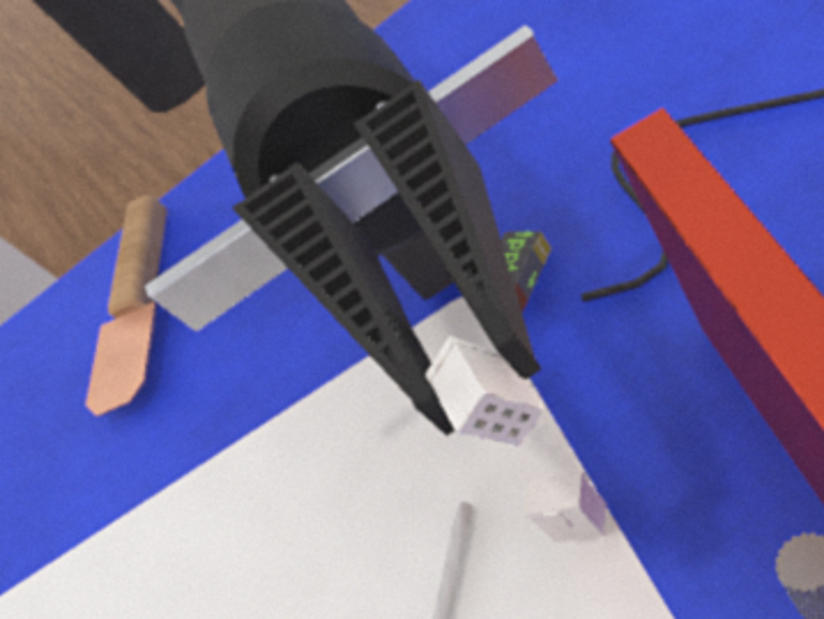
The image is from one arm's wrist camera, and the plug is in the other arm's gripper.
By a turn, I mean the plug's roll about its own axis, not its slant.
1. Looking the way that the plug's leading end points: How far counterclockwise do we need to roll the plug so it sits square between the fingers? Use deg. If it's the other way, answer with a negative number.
26
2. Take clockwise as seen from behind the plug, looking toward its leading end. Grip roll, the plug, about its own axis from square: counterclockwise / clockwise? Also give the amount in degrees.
26 degrees clockwise
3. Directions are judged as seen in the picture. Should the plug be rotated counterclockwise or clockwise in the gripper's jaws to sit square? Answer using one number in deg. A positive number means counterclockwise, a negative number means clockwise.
-26
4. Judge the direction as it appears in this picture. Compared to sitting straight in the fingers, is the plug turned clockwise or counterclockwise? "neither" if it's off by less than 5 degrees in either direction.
counterclockwise
